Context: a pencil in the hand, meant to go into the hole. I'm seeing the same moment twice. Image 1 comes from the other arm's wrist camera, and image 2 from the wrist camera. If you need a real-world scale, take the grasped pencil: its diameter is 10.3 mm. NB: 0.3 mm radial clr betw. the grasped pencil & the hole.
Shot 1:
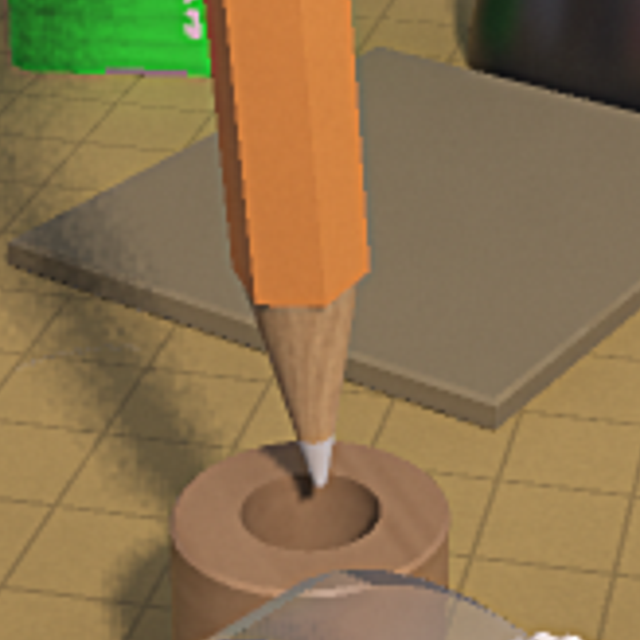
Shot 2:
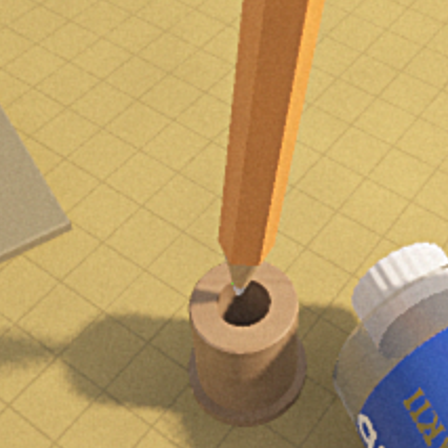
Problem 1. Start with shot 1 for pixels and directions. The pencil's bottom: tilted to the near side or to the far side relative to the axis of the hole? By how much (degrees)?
9° to the far side
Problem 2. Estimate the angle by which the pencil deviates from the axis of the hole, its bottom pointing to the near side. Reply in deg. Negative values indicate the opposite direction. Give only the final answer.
-9
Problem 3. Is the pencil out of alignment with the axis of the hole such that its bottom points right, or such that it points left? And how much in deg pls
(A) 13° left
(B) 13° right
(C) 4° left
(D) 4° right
D
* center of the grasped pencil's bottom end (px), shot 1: (319, 481)
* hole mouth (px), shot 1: (311, 511)
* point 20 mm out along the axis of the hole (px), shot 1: (311, 282)
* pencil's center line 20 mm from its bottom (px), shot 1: (301, 275)
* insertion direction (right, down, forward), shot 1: [-0.05, 0.94, 0.34]
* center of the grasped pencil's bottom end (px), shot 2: (238, 292)
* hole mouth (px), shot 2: (243, 302)
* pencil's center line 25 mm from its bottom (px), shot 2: (248, 230)
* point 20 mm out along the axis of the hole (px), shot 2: (239, 243)
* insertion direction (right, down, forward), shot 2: [-0.03, 0.73, 0.69]
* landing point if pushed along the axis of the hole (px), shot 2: (238, 297)
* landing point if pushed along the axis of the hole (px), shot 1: (319, 501)
